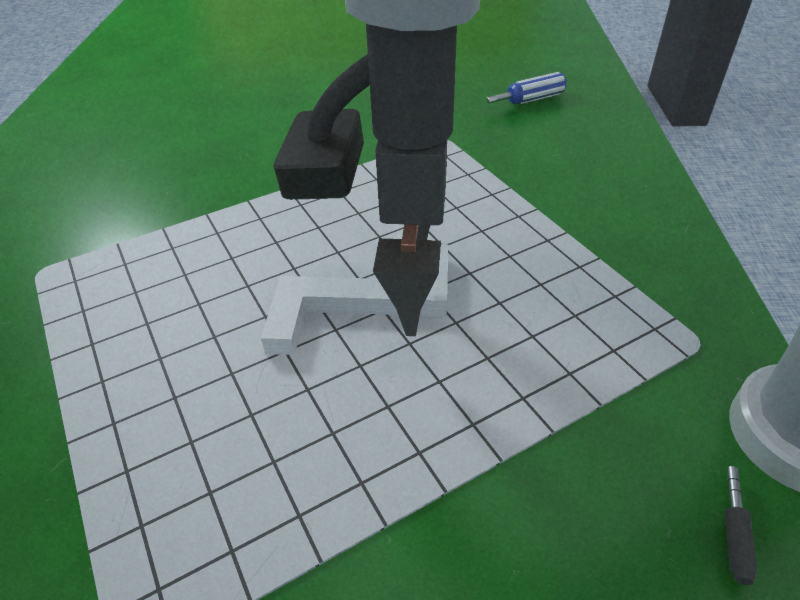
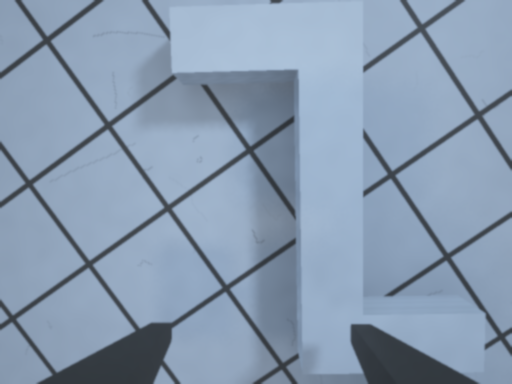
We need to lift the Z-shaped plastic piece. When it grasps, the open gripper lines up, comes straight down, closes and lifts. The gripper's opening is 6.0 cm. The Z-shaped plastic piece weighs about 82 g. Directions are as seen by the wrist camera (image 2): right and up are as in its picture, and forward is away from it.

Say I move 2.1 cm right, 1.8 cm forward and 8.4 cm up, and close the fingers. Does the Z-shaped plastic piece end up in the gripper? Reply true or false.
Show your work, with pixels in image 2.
Open fingertips: [237, 95] and [392, 95]
Their height above the table: 0.7 cm
Way in: clear.
The fingers overlap it by 1.1 cm from their tips.
Width at the pads: 2.2 cm
Once gripped, the pads press on it head-on.
Weight: about 82 g
Center of mass: [326, 193], 3.8 cm horizontally from the middle of where it's gripped
The pads can hold that.
Answer: true
